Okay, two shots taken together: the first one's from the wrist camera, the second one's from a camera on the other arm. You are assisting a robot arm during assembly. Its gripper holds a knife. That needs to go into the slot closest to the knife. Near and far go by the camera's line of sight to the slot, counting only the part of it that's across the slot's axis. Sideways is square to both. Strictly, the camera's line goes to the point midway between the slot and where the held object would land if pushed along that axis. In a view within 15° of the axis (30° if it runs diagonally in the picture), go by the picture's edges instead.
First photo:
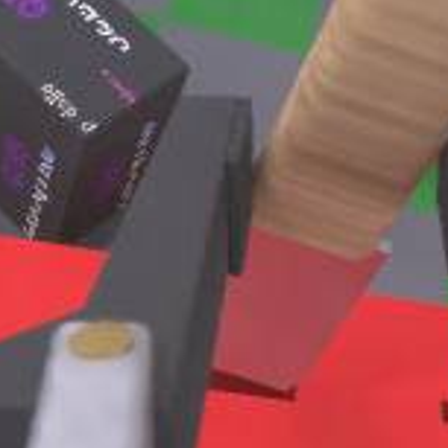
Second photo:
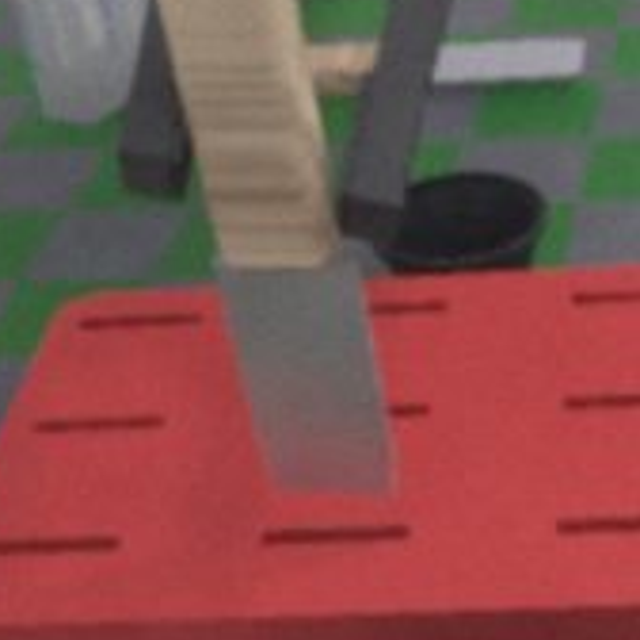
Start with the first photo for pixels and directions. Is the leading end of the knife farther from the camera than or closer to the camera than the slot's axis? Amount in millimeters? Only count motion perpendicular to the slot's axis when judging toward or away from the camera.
closer, 1.9 mm

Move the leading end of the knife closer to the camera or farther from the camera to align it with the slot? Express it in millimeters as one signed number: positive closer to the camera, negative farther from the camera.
-1.9

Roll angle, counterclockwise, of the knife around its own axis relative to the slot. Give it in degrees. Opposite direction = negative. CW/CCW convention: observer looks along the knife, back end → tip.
-10

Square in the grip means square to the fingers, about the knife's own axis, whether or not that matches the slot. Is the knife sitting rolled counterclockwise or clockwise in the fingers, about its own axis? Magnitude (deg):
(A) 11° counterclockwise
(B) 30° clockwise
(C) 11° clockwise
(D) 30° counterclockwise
C

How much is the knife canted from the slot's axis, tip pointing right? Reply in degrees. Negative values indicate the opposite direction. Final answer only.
-1

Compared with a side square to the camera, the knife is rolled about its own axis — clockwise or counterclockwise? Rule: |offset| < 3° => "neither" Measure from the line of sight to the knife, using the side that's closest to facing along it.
counterclockwise
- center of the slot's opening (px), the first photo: [218, 379]
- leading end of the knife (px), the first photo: [222, 368]
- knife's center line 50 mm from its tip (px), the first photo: [334, 174]
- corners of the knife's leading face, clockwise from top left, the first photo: [158, 344], [287, 386], [285, 391], [156, 349]
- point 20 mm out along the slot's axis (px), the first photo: [253, 314]
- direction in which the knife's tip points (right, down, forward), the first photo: [-0.31, 0.61, 0.73]
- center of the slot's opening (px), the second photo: [334, 535]
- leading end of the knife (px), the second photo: [335, 492]
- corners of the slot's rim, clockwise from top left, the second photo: [262, 530], [410, 524], [408, 540], [258, 545]
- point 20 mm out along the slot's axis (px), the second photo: [313, 427]
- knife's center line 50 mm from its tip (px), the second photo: [270, 195]
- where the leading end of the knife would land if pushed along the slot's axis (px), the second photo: [342, 528]
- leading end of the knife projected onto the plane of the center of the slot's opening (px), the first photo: [211, 389]

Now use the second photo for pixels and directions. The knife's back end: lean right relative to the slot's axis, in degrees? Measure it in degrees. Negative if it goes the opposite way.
-1
